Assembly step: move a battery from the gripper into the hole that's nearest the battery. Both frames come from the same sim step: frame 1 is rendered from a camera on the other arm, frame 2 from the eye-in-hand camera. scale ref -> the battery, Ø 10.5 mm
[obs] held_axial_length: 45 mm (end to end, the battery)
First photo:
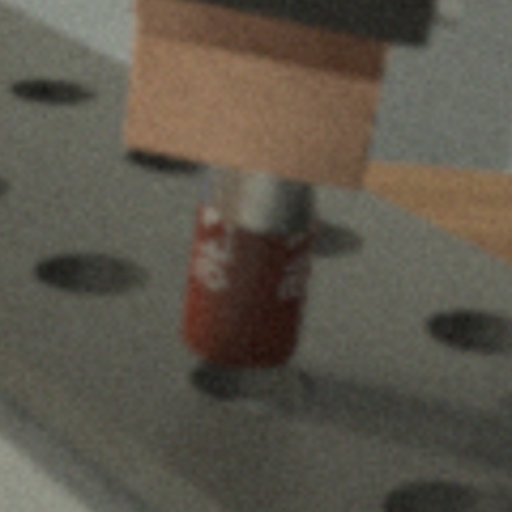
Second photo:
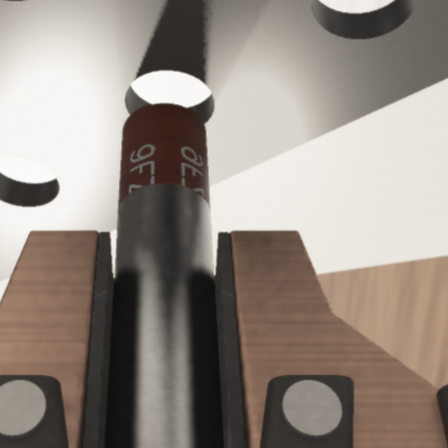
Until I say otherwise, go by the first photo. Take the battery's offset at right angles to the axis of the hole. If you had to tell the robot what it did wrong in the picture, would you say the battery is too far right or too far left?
I'd say it's too far left.
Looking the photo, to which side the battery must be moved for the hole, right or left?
Right
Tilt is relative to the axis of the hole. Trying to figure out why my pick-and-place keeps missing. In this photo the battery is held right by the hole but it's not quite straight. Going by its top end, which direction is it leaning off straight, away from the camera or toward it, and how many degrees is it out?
Toward the camera, 4.7°
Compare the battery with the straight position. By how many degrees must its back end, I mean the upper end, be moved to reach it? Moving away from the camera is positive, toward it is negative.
+4.7°
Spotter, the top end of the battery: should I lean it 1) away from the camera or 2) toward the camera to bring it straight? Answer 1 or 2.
1
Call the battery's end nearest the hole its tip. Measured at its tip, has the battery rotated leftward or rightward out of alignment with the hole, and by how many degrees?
Leftward, 4.4°
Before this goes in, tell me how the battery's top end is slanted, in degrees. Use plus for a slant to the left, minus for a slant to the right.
-4.4°
